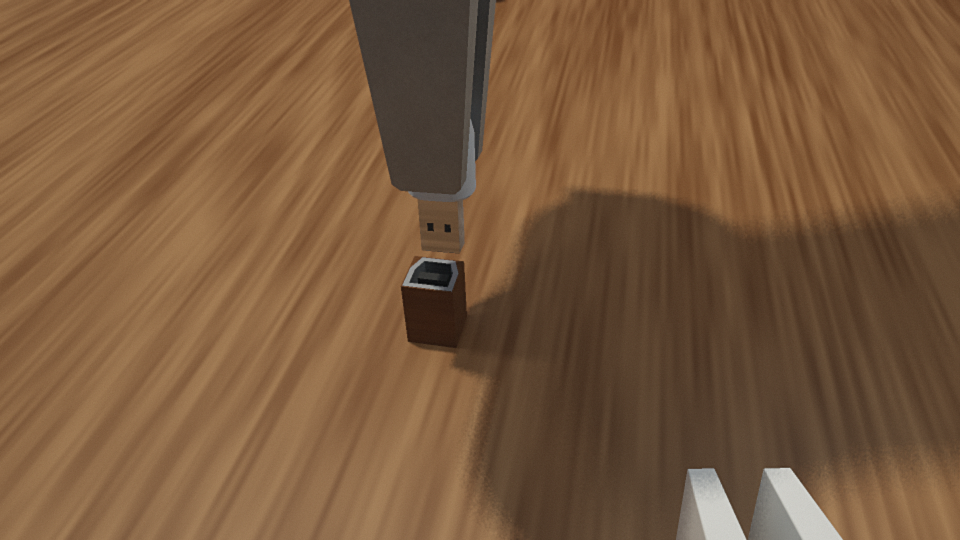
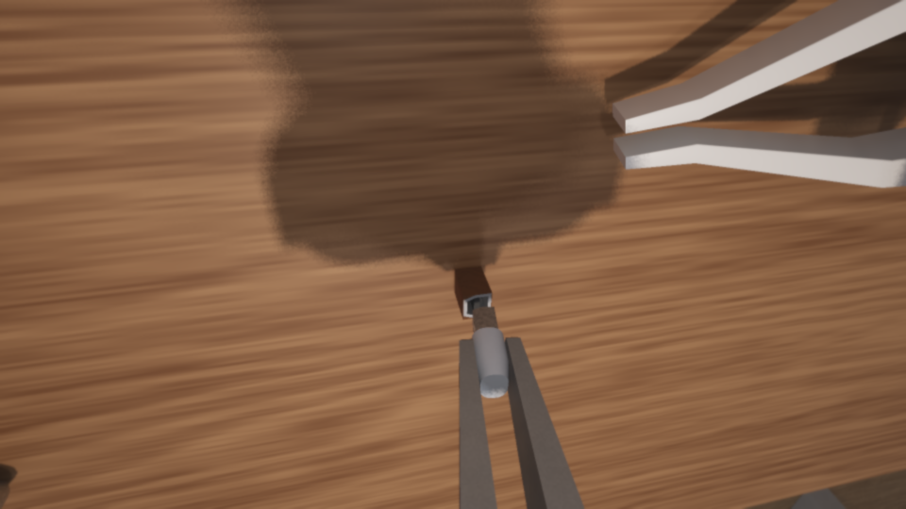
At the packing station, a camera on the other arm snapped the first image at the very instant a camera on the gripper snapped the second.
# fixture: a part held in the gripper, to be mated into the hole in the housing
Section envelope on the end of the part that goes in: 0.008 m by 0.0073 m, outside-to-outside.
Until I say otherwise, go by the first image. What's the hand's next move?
Swing the part's rear end 8° nearer to the camera, pivoting on its leading end. Shift the part 3.0 mm to the left and 0.8 mm further from the camera. Then slide it straight in.
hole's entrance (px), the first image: [433, 273]
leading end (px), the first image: [445, 243]
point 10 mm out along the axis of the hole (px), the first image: [429, 236]
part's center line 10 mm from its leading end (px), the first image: [442, 200]
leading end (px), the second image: [482, 315]
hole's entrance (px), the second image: [477, 306]
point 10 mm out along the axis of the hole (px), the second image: [484, 325]
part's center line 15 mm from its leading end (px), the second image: [488, 347]
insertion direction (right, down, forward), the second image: [-0.21, -0.56, 0.80]
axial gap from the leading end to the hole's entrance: 8.3 mm
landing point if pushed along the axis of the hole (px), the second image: [477, 299]
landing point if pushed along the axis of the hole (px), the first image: [447, 274]
